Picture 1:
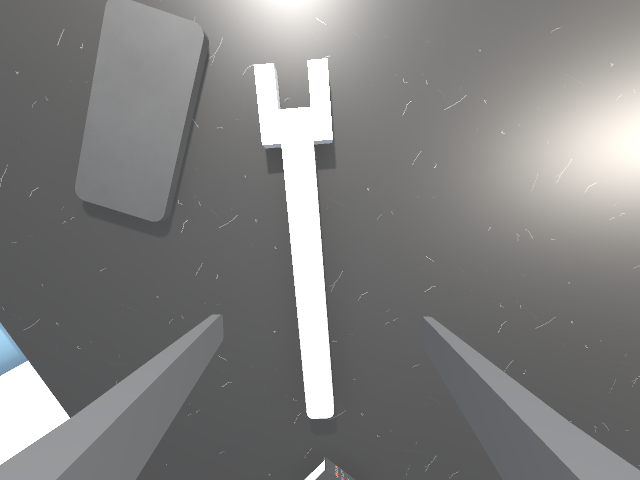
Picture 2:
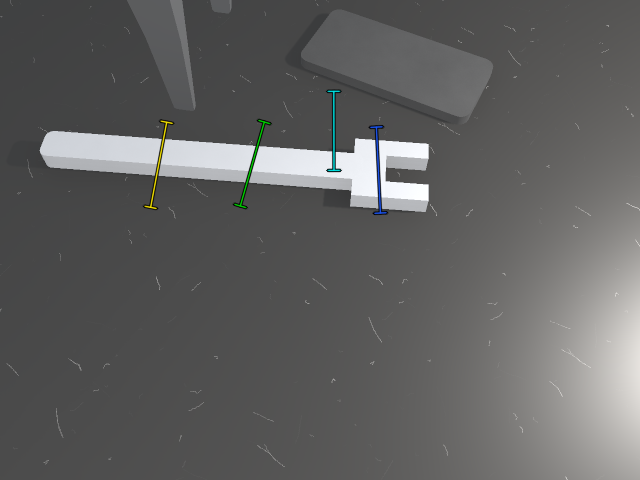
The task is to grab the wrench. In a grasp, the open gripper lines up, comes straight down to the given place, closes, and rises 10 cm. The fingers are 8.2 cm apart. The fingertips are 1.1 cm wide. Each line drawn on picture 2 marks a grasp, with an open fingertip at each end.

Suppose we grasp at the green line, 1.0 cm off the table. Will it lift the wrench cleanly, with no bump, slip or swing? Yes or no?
Yes
